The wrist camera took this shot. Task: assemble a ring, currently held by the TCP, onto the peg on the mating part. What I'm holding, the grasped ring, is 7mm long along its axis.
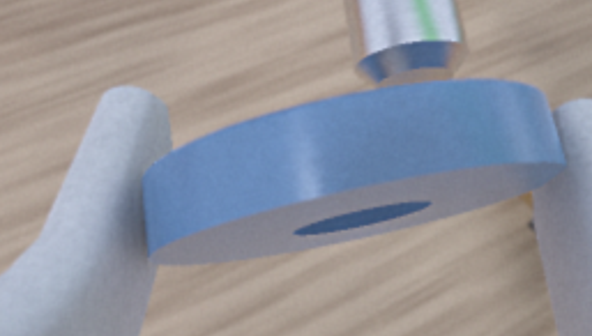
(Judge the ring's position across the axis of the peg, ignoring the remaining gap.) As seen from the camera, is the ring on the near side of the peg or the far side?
near

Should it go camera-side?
No.

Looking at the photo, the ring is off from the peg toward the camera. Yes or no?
Yes

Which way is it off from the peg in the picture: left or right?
Left

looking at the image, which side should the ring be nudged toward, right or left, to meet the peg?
right

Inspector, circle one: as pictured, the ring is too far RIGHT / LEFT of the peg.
Left

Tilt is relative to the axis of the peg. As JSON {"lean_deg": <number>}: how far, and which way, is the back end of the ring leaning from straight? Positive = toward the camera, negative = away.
{"lean_deg": -3}

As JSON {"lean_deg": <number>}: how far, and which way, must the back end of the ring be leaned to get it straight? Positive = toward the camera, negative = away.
{"lean_deg": 3}

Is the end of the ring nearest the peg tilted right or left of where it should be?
left
